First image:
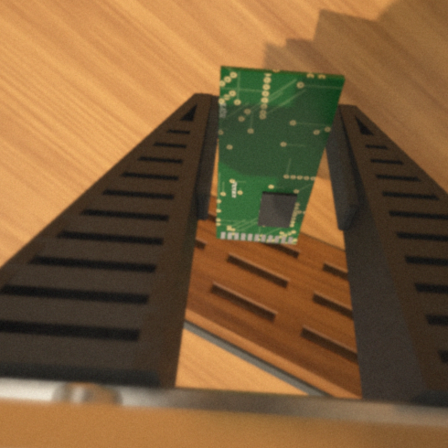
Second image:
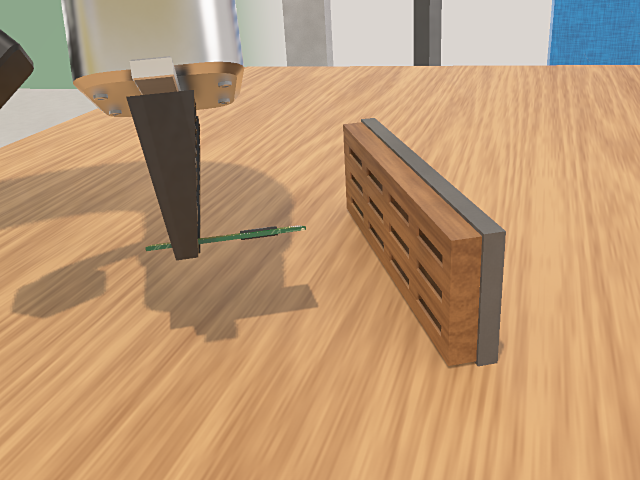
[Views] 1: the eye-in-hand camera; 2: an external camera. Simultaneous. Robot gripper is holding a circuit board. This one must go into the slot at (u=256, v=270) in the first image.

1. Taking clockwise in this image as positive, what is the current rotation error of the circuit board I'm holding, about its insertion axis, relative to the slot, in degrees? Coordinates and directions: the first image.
-22°
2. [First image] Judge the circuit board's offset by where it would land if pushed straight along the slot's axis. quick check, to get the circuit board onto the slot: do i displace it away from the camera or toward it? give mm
away from the camera, 11 mm
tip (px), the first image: (256, 239)
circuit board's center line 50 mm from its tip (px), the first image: (276, 113)
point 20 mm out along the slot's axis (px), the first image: (261, 243)
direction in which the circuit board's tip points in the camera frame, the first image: [-0.06, 0.71, 0.70]
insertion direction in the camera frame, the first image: [-0.06, 0.71, 0.70]
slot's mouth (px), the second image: (398, 239)
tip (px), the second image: (302, 227)
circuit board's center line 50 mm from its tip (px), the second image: (176, 244)
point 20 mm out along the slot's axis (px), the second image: (351, 246)
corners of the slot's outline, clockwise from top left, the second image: (389, 224), (408, 249), (408, 256), (389, 231)
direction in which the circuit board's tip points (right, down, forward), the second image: [0.98, -0.13, 0.15]
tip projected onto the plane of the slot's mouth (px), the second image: (397, 214)
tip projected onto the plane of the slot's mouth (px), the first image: (247, 296)
